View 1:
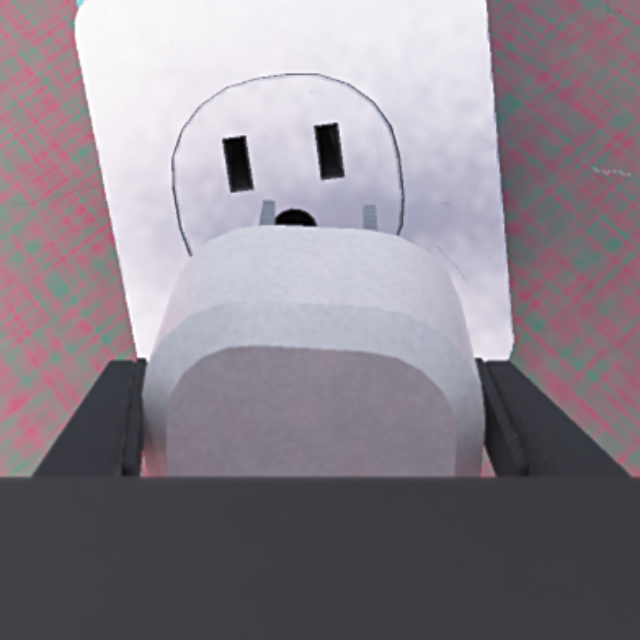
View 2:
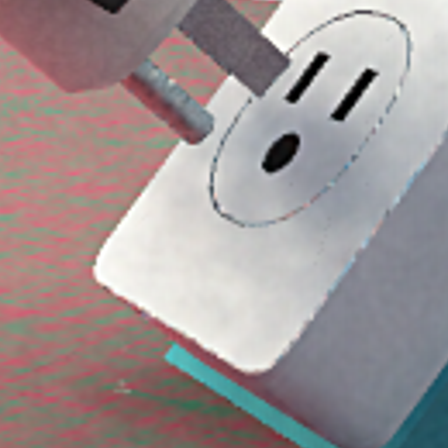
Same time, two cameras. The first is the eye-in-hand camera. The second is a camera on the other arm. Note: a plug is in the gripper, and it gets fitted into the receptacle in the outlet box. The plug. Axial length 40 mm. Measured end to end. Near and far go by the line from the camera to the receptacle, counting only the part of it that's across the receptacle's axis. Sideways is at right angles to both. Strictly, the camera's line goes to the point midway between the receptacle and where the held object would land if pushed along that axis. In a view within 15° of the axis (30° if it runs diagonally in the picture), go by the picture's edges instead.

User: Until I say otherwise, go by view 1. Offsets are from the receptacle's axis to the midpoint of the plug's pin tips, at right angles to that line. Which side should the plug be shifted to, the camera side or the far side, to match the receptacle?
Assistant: The camera side, 4.9 mm.
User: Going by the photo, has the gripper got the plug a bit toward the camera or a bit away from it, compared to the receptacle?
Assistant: A bit away from the camera, 4.9 mm.
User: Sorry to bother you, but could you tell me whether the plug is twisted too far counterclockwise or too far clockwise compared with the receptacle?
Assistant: Clockwise
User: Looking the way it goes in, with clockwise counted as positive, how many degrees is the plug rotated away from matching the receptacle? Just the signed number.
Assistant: +9
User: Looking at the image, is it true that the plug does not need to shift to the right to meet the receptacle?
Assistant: Yes
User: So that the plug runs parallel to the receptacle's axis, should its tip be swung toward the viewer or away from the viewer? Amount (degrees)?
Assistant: Toward, 2°
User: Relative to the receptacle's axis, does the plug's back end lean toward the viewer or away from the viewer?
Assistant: Toward
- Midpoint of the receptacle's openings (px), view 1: (288, 192)
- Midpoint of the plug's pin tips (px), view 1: (317, 261)
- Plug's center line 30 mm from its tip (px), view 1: (311, 392)
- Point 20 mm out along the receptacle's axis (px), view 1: (299, 258)
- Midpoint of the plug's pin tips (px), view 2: (234, 98)
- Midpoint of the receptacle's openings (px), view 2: (307, 117)
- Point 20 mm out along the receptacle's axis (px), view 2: (206, 28)
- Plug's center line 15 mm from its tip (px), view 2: (152, 25)
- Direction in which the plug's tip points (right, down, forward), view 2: [0.72, 0.58, 0.39]
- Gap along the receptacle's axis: 11.9 mm
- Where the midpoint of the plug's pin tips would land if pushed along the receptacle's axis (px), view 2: (294, 150)
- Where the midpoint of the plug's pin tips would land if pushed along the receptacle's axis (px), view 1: (309, 221)
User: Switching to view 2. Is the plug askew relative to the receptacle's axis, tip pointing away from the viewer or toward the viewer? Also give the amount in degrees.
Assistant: Toward, 6°
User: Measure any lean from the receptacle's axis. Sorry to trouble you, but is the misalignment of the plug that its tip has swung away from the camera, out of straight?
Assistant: No
